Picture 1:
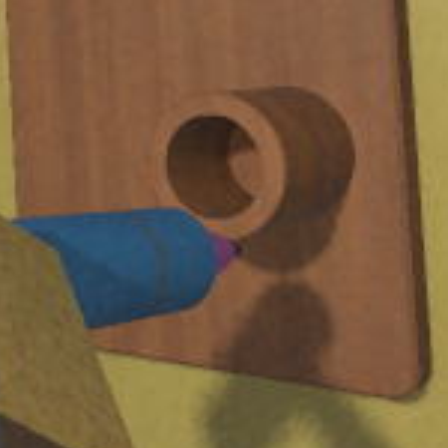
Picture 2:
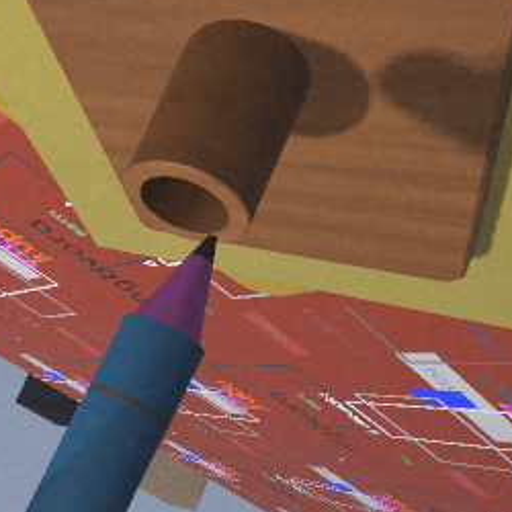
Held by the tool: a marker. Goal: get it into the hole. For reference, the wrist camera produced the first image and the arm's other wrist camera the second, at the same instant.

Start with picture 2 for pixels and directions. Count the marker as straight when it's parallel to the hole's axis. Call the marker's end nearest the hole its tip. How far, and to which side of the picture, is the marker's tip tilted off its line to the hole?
2° to the right
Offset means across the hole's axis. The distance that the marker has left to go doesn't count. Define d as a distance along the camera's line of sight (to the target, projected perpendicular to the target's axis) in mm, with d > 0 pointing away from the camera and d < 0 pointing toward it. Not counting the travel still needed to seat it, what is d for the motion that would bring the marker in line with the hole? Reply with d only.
13.4
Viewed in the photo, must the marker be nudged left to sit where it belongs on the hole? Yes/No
Yes
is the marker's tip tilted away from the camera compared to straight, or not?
no
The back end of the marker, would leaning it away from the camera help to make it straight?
No
